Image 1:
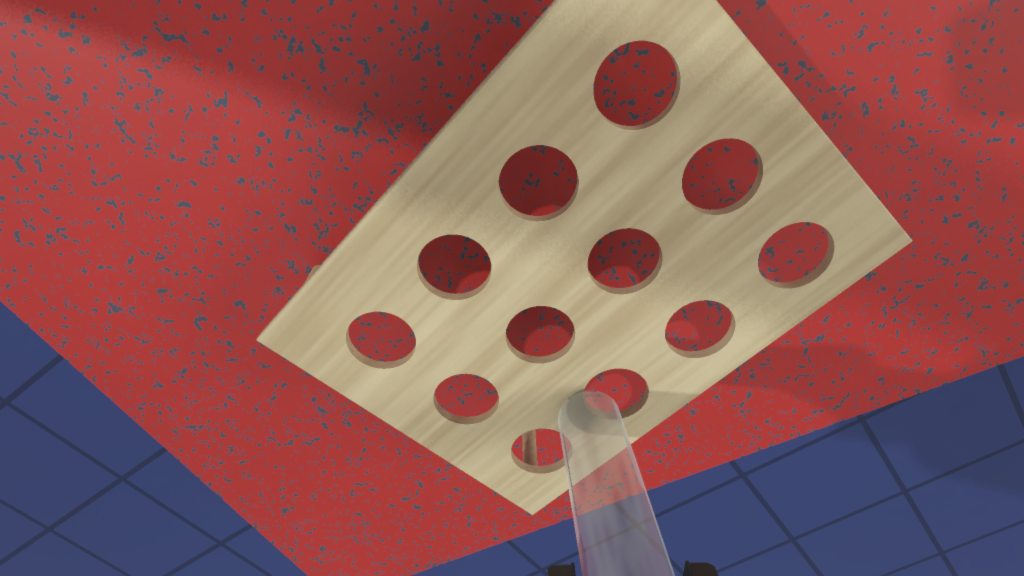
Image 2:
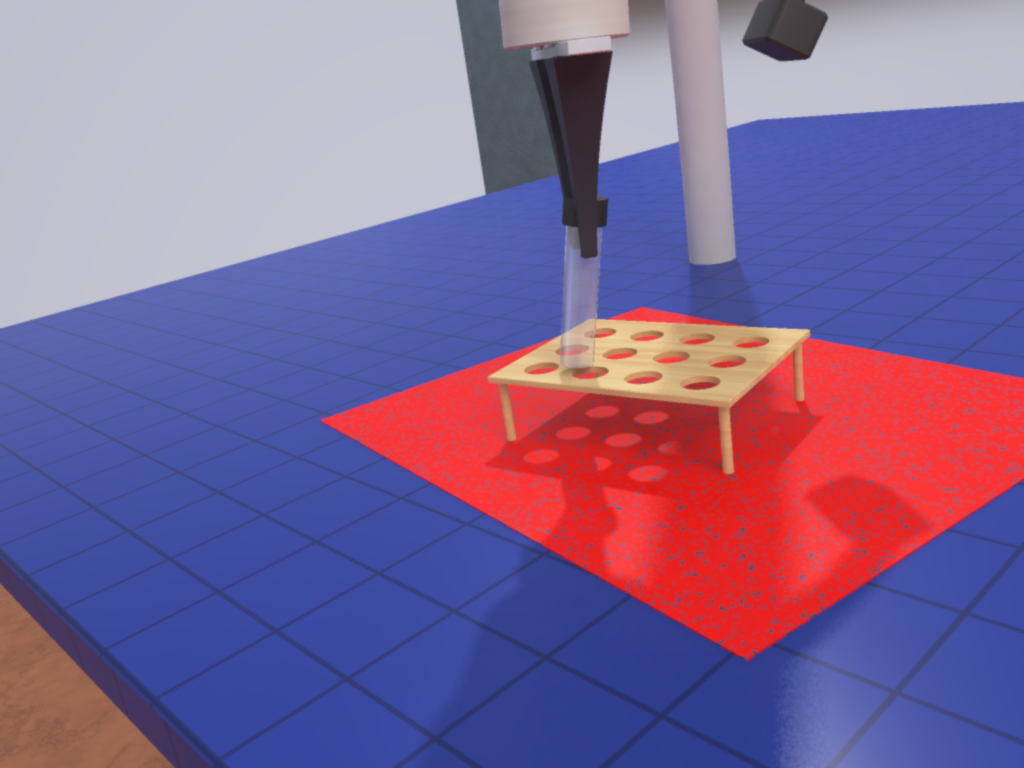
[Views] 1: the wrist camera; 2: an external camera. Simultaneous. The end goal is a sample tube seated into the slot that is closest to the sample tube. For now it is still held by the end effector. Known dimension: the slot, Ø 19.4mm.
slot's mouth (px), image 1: (615, 394)
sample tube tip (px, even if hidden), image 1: (588, 415)
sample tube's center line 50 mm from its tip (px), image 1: (618, 539)
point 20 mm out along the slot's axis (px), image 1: (627, 443)
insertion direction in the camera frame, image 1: [-0.01, -0.51, 0.86]
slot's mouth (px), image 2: (590, 372)
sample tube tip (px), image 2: (576, 364)
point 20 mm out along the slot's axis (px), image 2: (586, 336)
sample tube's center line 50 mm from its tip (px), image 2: (581, 271)
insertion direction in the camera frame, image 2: [0.15, 0.93, 0.33]
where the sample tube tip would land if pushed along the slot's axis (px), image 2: (577, 369)
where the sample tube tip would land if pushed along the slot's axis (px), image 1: (587, 409)
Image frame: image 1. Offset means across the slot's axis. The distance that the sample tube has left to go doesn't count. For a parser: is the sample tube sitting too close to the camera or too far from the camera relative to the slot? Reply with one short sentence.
It is too far from the camera.
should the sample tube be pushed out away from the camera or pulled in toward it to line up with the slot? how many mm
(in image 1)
pulled in toward the camera, 3.5 mm
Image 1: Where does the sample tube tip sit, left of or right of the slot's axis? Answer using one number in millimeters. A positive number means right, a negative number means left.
-9.2
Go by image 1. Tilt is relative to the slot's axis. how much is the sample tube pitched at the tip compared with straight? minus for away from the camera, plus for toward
-10°
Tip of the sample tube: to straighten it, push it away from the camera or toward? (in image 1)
Toward
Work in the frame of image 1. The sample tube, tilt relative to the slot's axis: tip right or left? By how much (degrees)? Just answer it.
left, 2 deg
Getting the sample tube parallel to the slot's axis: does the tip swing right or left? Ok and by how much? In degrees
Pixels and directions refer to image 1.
right, 2 deg
